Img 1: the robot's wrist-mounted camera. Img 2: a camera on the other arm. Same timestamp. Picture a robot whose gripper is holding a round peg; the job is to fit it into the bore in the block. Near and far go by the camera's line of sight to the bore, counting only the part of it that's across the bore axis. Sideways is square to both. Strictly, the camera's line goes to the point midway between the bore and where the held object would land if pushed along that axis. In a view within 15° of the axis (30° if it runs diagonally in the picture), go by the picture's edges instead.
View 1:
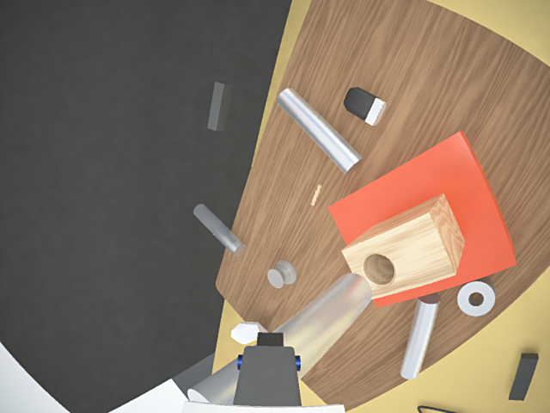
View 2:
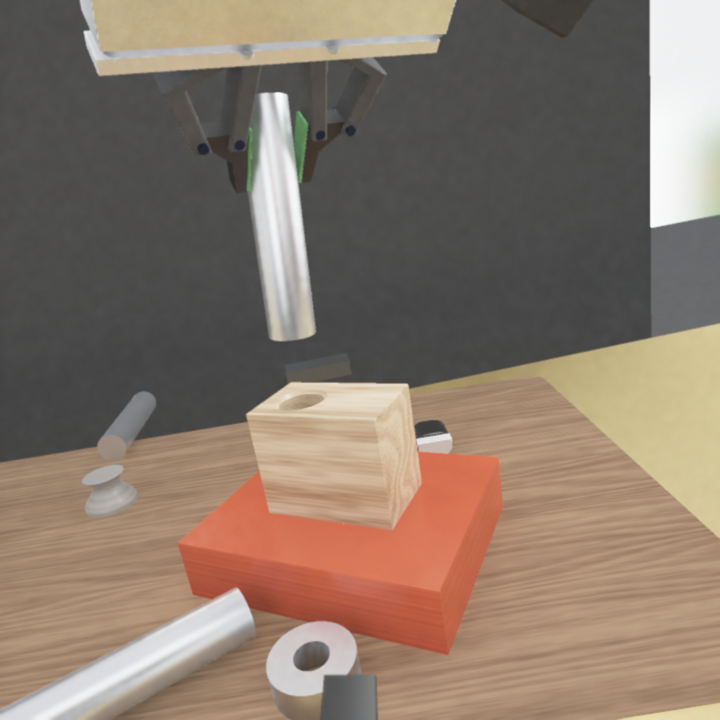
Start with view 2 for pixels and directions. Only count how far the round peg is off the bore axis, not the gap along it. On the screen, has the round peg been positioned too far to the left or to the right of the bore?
It has been positioned too far to the right.

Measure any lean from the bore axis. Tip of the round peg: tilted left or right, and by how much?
Left by 4°

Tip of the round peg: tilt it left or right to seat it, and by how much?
Right by 4°

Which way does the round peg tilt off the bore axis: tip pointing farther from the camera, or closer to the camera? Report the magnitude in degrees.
1° farther

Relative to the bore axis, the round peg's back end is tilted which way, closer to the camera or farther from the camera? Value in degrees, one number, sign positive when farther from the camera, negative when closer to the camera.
-1

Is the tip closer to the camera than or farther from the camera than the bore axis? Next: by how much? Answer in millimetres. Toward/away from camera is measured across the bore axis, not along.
1.8 mm farther

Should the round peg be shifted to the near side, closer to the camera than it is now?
Yes
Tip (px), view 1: [354, 290]
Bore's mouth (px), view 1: [377, 270]
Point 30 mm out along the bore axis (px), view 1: [358, 291]
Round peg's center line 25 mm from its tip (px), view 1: [333, 311]
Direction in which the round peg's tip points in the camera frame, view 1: [0.64, -0.20, 0.74]
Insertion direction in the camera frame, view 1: [0.67, -0.25, 0.70]
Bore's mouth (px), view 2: [300, 399]
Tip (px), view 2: [292, 334]
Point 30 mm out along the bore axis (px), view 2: [289, 344]
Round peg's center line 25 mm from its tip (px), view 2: [286, 285]
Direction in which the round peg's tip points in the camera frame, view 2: [0.09, 0.95, 0.31]
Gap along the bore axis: 34.6 mm
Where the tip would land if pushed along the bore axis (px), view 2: [305, 397]
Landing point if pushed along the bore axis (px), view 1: [376, 266]
